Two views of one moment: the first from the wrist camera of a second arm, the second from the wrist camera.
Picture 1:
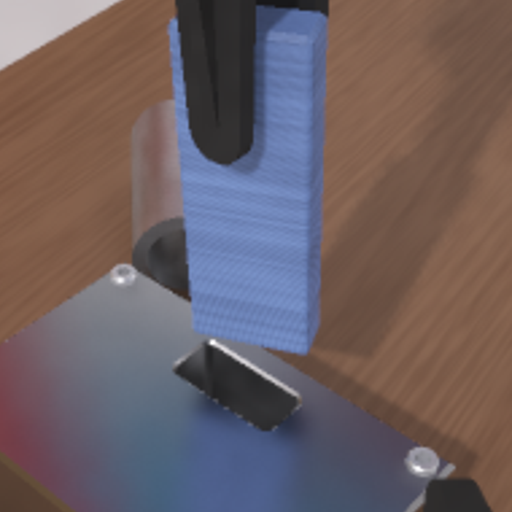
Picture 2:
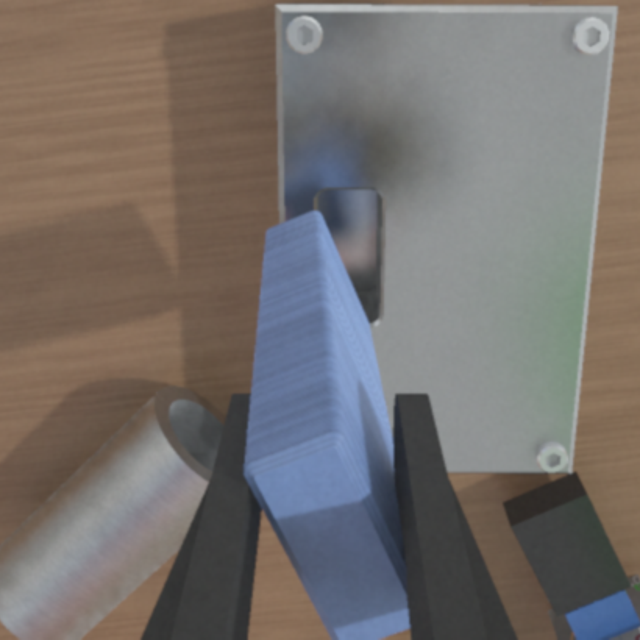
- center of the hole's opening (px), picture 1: [236, 383]
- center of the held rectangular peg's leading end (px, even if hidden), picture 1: [256, 330]
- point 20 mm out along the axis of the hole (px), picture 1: [239, 320]
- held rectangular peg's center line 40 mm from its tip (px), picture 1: [252, 186]
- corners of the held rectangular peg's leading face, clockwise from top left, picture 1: [211, 307], [314, 328], [303, 354], [198, 333]
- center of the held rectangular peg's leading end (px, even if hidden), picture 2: [318, 279]
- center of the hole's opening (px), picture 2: [349, 259]
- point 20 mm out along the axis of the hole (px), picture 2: [351, 292]
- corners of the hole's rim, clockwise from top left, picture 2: [317, 190], [383, 190], [380, 324], [317, 324]
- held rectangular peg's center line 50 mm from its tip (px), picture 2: [329, 417]
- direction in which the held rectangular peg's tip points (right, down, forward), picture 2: [-0.05, -0.34, 0.94]
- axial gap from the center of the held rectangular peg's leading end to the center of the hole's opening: 12.7 mm
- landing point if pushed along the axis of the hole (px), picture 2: [319, 258]
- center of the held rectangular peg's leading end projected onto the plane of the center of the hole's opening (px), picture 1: [253, 370]
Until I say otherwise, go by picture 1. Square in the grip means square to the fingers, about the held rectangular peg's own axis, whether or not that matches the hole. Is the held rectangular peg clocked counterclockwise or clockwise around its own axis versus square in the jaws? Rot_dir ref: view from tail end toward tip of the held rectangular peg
counterclockwise
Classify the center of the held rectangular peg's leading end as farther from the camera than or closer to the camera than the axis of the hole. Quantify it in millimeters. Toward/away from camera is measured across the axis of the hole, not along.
farther, 4.8 mm
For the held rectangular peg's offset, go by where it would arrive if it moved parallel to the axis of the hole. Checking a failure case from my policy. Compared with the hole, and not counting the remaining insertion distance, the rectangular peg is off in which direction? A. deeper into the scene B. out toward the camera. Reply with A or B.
A
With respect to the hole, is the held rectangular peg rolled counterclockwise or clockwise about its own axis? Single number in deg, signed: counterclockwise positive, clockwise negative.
+22
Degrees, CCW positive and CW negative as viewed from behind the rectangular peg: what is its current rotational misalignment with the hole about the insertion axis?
22°
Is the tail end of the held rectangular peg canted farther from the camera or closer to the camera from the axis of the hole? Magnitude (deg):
0°
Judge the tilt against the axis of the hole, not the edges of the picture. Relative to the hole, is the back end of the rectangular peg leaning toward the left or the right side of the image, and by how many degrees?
Toward the left side, 4 degrees
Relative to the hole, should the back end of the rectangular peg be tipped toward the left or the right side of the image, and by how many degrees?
Toward the right side, 4 degrees
